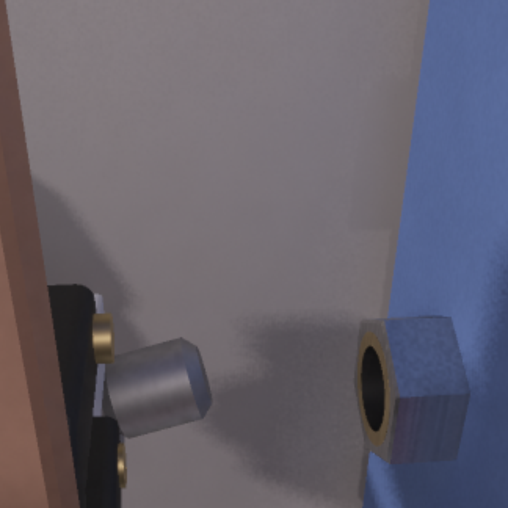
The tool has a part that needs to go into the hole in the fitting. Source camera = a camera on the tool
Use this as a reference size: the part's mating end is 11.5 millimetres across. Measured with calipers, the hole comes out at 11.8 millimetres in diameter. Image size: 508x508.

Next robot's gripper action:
Tilt the part's rear end 12 degrees toward the top of the picture and 7 degrees nearer to the camera, pivoting on its tip. Shift the part 3.2 mm toward the bottom of the picture. Then push it straight in.
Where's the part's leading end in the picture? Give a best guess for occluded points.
(204,374)
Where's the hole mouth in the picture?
(372,388)
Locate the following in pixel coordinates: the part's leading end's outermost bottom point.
(212,403)
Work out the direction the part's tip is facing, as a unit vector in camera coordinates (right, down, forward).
[0.96, -0.26, -0.07]
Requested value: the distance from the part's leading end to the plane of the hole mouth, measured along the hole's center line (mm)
22.9 mm
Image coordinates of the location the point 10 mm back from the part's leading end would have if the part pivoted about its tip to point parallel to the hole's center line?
(131,378)
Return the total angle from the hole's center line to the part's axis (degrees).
14 degrees
